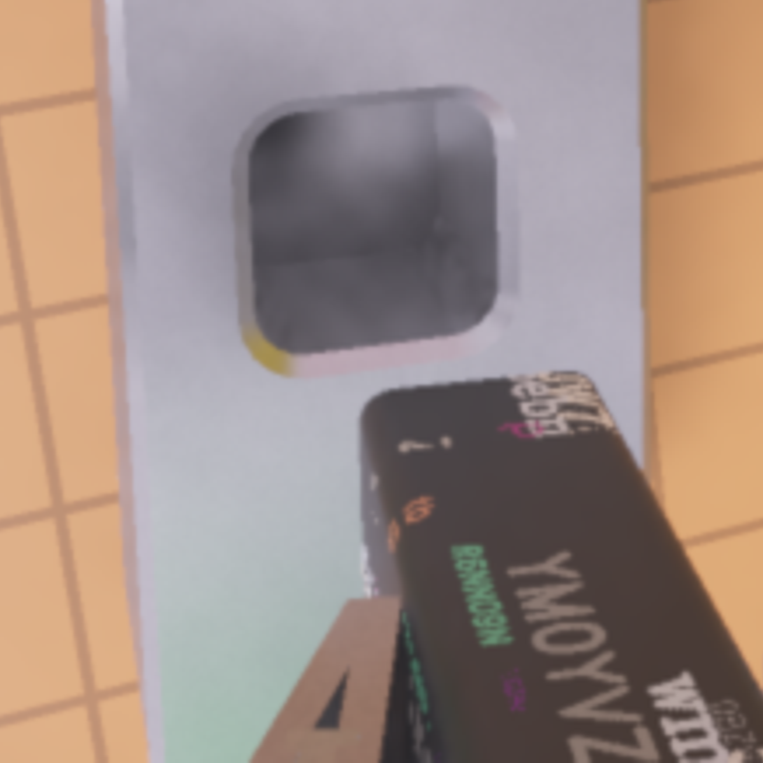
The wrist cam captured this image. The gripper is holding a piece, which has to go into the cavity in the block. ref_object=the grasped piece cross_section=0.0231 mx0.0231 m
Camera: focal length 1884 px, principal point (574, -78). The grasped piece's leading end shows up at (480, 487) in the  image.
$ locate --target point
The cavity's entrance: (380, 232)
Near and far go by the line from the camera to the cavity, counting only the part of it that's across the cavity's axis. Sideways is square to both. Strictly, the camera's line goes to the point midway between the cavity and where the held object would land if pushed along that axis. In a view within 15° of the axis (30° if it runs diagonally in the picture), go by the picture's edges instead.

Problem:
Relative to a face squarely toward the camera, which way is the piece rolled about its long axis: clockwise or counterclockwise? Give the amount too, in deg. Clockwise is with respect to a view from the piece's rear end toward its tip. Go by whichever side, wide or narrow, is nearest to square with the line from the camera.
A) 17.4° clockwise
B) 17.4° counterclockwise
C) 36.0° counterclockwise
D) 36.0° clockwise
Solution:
A

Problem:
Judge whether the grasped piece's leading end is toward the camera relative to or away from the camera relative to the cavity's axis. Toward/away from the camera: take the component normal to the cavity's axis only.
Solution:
Away

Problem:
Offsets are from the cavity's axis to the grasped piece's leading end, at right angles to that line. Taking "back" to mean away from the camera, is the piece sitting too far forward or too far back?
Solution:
too far back

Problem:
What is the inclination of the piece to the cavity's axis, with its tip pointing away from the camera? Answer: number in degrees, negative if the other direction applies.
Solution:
0.0

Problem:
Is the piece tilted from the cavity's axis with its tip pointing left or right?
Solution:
Right

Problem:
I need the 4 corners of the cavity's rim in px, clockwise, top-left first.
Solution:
(247, 121), (499, 98), (504, 336), (258, 368)

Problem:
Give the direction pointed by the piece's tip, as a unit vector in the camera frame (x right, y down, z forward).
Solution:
[-0.22, -0.19, 0.96]

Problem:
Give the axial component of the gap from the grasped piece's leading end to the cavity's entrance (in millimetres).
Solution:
33.2 mm

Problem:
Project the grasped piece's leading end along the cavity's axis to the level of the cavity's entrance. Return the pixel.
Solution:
(407, 360)

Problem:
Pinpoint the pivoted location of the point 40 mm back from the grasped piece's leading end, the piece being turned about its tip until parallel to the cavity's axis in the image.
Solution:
(610, 716)
